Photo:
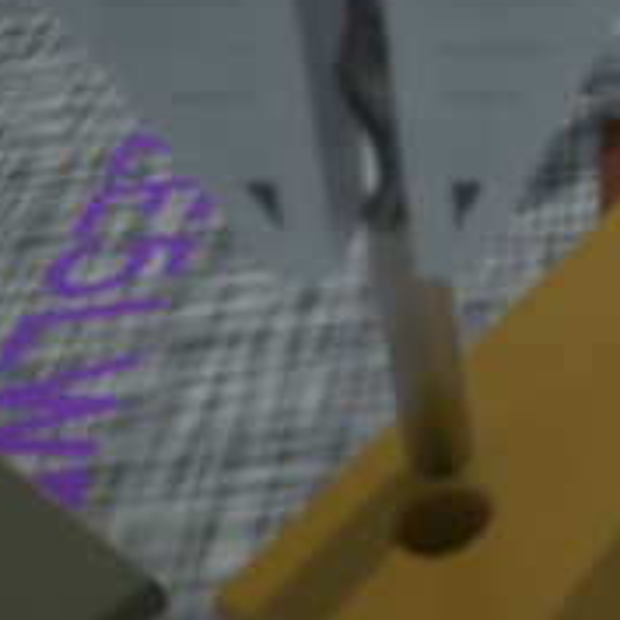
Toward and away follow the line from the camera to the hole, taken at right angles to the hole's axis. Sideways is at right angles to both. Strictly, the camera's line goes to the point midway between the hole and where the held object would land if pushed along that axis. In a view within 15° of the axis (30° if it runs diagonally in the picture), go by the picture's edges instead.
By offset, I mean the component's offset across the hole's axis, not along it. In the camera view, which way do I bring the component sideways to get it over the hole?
To the left

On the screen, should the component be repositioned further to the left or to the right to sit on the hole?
It should be repositioned further to the left.

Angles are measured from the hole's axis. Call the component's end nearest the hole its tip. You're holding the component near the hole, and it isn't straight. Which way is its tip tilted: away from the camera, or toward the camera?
away

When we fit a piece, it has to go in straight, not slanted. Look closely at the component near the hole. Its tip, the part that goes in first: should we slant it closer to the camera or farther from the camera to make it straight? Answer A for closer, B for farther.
A

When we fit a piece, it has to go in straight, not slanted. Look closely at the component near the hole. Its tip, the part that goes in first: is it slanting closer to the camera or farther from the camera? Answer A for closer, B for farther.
B

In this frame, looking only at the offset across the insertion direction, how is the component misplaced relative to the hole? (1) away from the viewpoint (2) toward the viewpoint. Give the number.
1

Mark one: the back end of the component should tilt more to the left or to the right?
left
